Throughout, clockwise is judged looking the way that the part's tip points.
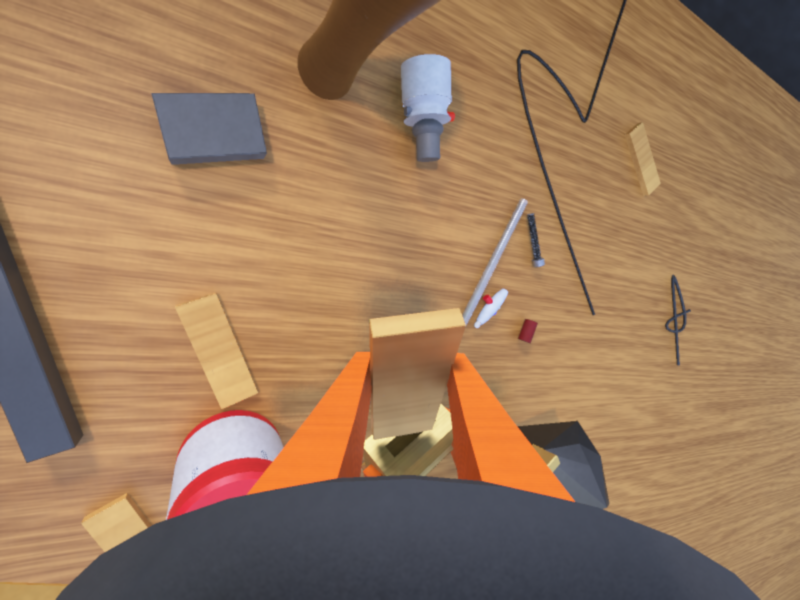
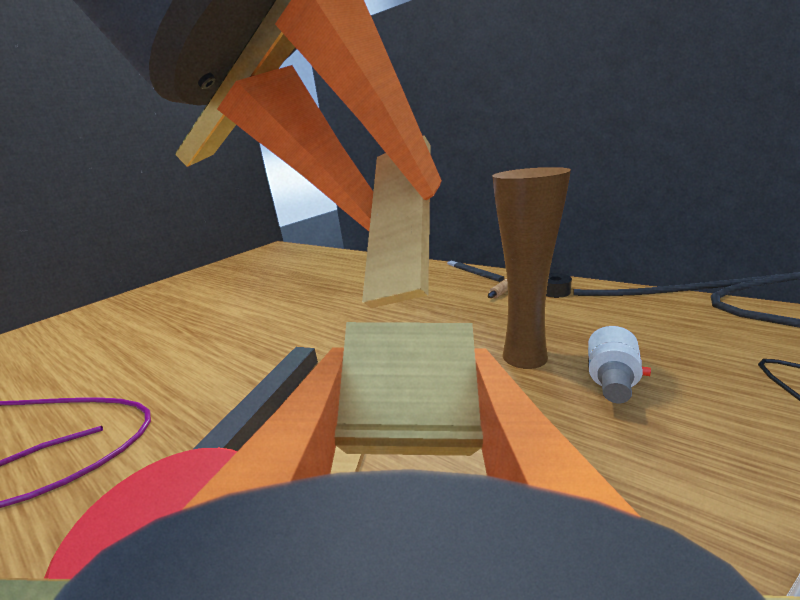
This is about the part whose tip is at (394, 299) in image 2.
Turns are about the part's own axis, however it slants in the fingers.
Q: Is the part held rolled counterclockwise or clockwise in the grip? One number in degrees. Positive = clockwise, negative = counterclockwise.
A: -12.3
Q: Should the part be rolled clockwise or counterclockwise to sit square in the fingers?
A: Clockwise
